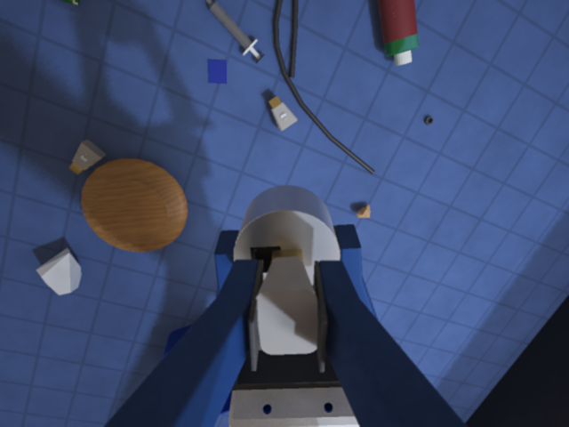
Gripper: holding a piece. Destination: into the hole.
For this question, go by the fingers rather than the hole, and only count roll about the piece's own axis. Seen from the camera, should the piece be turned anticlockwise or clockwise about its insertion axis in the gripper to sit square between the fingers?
Clockwise

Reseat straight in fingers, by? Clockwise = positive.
+4°

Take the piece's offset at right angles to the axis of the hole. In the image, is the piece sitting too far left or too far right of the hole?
Right
